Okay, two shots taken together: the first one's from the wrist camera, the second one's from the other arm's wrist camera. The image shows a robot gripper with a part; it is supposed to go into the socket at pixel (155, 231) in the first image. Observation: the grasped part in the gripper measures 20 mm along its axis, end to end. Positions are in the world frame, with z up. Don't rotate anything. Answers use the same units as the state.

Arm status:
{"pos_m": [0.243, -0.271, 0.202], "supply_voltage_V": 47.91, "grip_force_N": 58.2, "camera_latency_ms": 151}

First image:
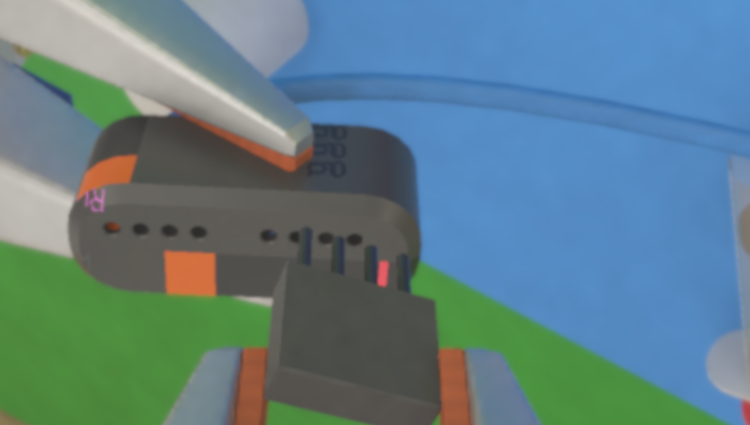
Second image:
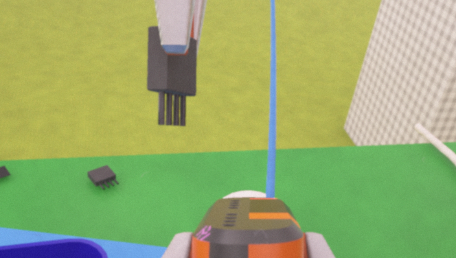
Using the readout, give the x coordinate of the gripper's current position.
0.243

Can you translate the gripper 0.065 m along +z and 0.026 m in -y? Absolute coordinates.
[0.243, -0.297, 0.267]
